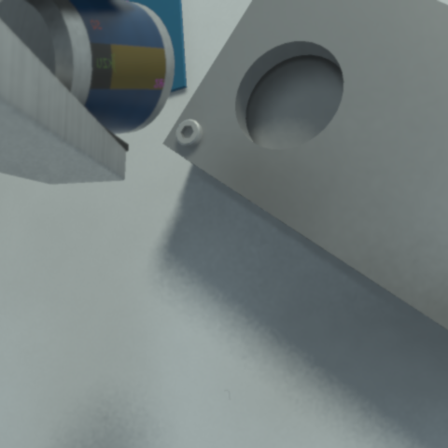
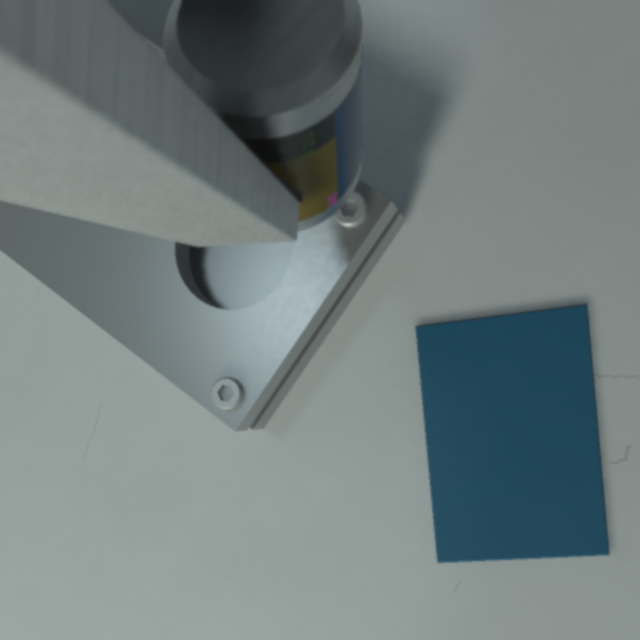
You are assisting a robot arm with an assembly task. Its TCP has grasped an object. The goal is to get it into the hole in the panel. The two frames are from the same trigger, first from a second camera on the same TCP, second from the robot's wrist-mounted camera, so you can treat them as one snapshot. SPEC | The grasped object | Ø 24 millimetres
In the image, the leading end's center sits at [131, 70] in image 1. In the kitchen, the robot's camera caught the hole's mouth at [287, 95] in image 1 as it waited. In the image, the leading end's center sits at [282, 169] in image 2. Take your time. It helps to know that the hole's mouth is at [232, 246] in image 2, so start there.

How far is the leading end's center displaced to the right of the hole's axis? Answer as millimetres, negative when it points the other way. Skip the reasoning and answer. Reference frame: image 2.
+21.1

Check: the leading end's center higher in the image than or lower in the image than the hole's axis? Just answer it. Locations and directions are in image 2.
higher

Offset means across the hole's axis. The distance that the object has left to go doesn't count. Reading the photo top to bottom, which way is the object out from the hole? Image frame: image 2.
Toward the top

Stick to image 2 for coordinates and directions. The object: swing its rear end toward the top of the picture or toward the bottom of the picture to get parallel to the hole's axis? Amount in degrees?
18 deg down

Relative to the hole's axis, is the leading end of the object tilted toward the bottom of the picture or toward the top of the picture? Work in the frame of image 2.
down

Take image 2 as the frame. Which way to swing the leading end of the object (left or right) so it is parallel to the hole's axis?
right

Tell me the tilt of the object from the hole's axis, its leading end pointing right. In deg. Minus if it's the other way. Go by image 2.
-11
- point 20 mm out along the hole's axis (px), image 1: [259, 60]
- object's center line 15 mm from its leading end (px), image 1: [80, 68]
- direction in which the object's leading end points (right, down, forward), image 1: [0.66, -0.26, 0.71]
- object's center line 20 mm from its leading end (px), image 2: [269, 82]
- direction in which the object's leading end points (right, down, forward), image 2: [0.10, 0.26, 0.96]
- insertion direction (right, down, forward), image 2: [0.30, -0.05, 0.95]
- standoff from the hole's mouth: 36.1 mm
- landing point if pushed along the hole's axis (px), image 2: [336, 218]
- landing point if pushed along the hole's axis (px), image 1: [201, 127]

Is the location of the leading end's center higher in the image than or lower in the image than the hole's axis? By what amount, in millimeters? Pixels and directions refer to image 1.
3.3 mm lower

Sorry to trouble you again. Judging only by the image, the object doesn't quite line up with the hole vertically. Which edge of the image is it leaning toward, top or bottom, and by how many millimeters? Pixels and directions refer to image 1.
Bottom, 3.3 mm
